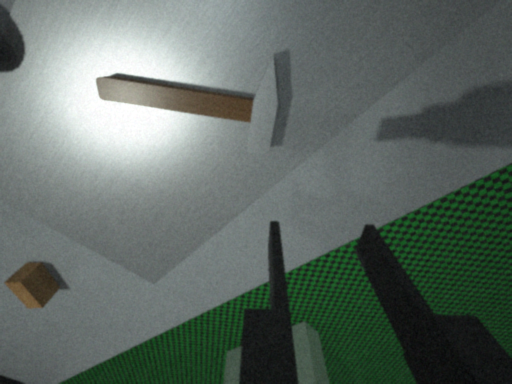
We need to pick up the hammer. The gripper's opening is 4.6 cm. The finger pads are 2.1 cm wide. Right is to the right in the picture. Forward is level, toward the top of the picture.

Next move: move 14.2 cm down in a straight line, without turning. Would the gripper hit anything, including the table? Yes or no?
Yes
